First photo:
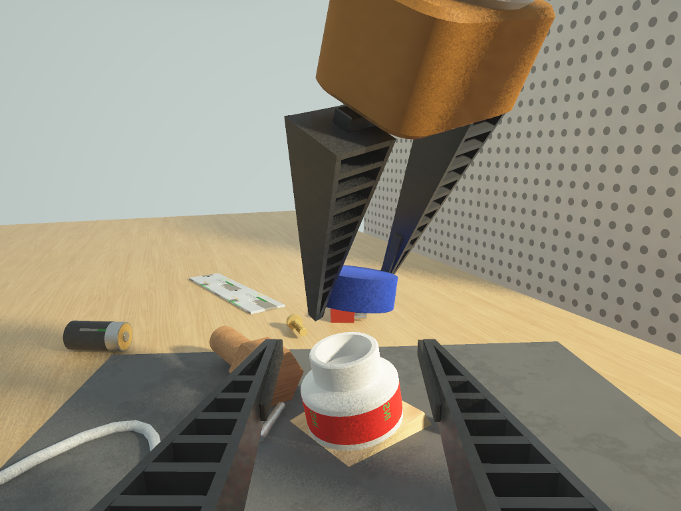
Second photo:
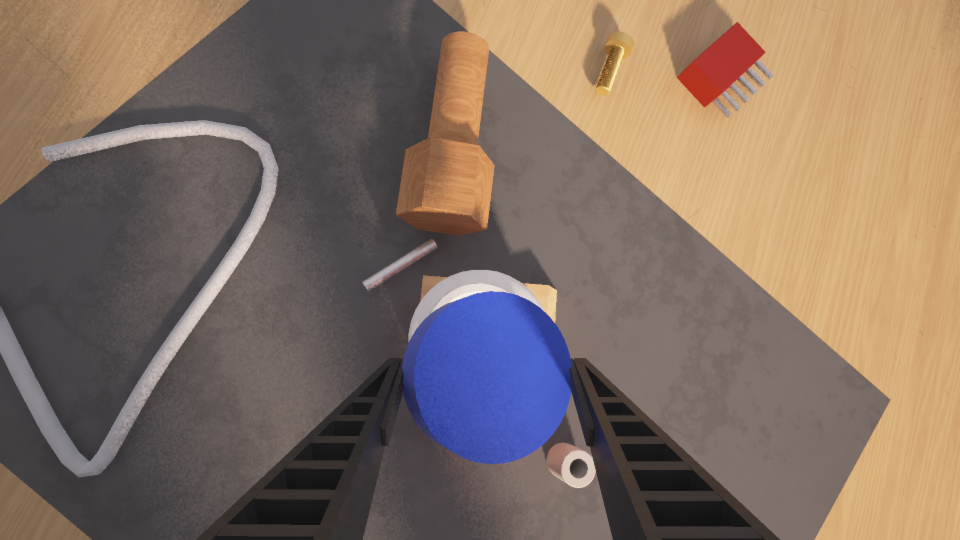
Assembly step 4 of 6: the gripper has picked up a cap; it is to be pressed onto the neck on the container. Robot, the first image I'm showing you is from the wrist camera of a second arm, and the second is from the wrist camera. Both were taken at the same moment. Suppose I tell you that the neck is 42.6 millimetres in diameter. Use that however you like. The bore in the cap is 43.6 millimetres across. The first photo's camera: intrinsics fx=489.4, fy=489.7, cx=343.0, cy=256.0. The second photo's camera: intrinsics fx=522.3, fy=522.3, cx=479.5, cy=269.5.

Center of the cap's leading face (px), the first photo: (351, 302)
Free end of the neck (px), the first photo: (343, 348)
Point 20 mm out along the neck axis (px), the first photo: (338, 319)
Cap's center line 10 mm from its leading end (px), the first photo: (353, 285)
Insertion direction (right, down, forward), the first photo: [0.15, 0.93, 0.32]
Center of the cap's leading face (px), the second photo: (476, 373)
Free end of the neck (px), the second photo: (478, 335)
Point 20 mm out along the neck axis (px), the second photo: (477, 331)
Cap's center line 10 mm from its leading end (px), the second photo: (487, 374)
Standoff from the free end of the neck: 34.0 mm
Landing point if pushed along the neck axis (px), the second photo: (478, 373)
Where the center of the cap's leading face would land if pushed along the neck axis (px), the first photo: (359, 355)
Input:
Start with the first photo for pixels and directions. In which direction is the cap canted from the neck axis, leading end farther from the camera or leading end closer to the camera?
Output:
Closer
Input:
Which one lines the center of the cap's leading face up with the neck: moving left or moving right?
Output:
Left
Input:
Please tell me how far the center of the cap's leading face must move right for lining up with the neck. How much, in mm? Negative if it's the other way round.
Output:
-9.1
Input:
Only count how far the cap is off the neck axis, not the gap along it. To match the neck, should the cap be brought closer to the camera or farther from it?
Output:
Farther
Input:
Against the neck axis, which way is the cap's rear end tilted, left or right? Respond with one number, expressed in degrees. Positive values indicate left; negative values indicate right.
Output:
-16
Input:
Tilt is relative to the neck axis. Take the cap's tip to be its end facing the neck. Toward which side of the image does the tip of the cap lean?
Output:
Left
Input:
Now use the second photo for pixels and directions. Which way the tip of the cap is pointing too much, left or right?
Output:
It points too much to the left.
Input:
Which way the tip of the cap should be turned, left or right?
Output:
It should be turned to the right.
